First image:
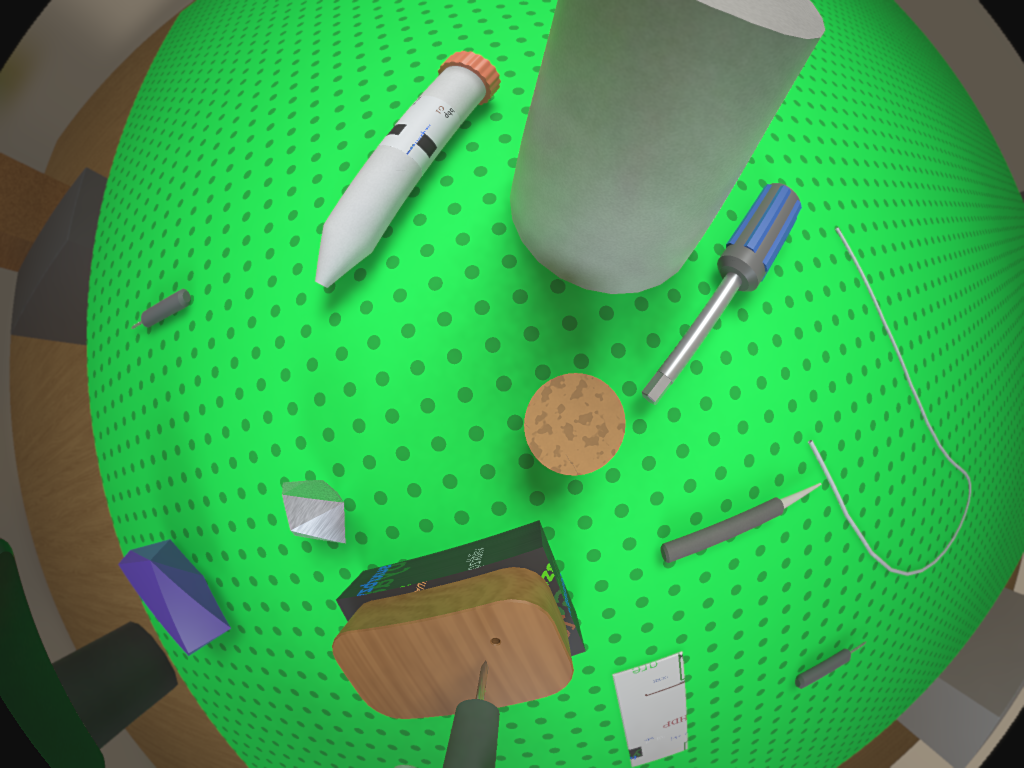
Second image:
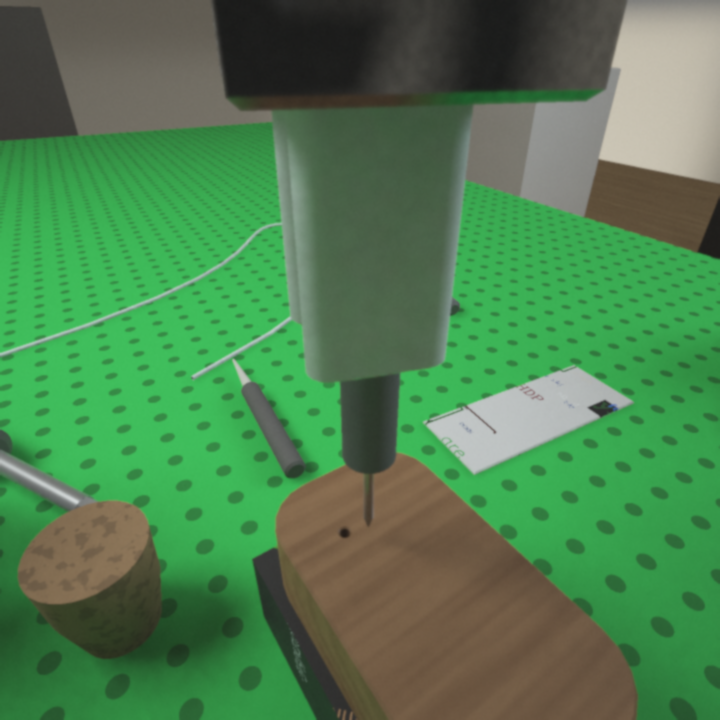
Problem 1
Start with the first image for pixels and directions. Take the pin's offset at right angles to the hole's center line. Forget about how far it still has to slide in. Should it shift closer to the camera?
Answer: Yes
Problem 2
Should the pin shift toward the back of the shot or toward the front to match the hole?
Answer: Toward the front
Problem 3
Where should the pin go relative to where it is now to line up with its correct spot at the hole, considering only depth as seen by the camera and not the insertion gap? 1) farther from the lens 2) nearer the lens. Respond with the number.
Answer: 2
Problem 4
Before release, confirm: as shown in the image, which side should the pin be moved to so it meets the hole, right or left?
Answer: Right
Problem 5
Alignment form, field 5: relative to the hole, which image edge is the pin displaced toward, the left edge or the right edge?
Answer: Left edge
